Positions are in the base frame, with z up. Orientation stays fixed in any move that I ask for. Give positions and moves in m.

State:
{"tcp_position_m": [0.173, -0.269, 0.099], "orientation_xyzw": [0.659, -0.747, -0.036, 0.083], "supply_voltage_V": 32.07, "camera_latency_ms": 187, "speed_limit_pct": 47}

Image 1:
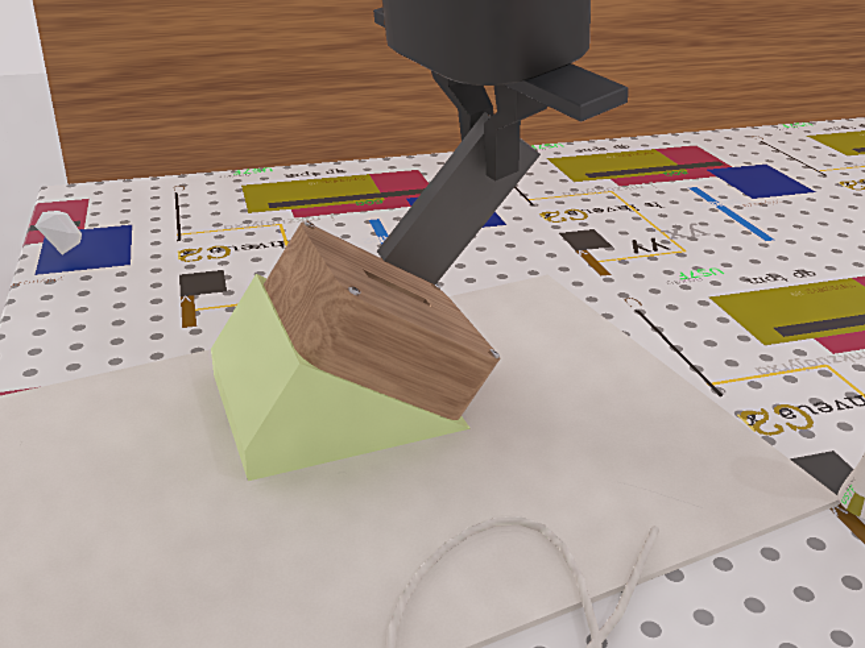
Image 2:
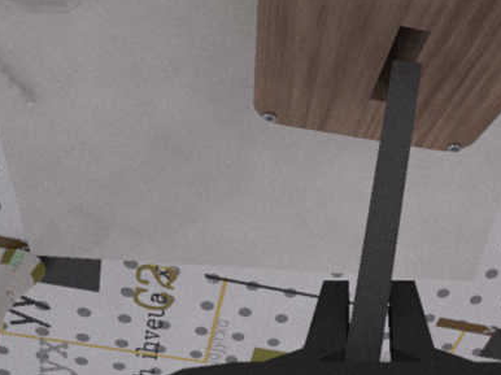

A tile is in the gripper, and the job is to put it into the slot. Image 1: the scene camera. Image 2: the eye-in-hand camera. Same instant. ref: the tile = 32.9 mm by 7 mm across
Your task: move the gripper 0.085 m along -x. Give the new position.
[0.088, -0.269, 0.099]
